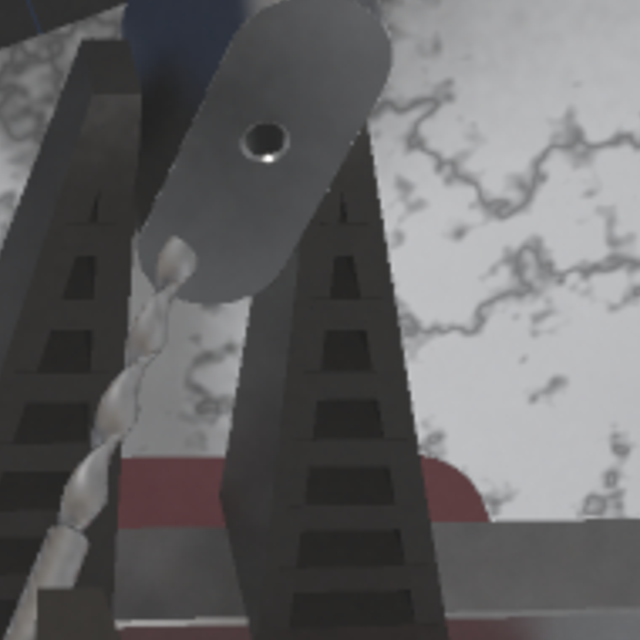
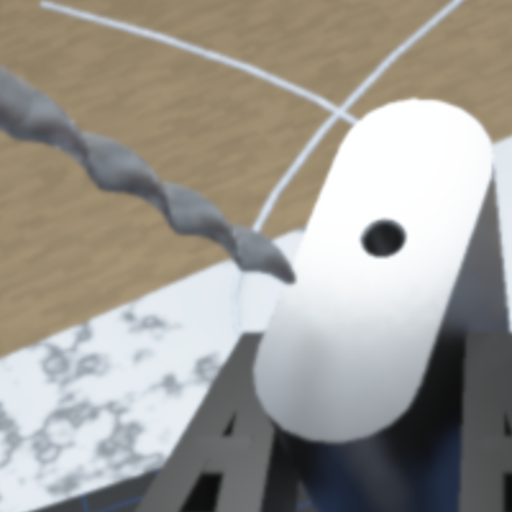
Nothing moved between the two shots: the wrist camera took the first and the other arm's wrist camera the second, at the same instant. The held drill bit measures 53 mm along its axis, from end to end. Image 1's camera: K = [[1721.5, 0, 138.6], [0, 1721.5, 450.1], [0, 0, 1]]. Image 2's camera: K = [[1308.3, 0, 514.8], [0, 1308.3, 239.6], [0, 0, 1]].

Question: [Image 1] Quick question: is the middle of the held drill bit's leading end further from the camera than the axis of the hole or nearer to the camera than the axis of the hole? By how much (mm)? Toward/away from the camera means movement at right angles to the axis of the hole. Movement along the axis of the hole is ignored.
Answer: further, 5.0 mm

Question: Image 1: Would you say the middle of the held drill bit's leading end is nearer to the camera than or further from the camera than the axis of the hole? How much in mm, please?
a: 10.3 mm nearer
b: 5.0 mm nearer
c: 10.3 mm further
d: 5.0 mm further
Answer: d

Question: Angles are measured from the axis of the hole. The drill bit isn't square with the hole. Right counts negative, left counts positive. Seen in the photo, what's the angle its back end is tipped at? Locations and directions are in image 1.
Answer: 21°

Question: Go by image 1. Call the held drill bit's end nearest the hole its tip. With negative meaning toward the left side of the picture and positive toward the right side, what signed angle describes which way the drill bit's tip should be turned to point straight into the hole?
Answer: -21°

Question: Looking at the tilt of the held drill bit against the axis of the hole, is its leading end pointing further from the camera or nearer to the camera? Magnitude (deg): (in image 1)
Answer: nearer, 5°

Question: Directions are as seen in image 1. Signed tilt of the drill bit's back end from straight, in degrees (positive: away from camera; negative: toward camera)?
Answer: +5°

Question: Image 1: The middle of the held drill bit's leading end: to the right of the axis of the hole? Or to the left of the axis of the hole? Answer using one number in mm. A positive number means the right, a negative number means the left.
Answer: -7.9

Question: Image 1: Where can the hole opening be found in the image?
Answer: [265, 142]

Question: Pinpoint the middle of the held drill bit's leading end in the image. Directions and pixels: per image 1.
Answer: [183, 249]

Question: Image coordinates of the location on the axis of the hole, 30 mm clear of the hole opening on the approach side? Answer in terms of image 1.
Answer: [308, 401]

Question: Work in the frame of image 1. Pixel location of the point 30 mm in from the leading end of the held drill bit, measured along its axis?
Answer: [66, 543]

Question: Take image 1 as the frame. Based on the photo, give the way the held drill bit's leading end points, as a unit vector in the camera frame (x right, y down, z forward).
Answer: [0.30, -0.78, 0.55]

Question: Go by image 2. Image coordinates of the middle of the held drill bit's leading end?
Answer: [283, 272]

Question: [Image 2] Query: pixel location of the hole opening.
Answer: [383, 237]

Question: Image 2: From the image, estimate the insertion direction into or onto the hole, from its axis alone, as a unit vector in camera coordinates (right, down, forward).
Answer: [0.04, 0.52, 0.85]

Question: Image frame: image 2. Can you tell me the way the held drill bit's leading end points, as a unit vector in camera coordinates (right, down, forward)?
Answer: [0.38, 0.34, 0.86]

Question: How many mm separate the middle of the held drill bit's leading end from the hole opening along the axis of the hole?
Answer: 6.0 mm

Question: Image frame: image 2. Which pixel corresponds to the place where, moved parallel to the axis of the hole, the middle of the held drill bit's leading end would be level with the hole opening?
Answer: [297, 309]

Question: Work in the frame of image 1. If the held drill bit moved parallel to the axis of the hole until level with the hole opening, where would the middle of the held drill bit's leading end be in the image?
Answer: [178, 202]
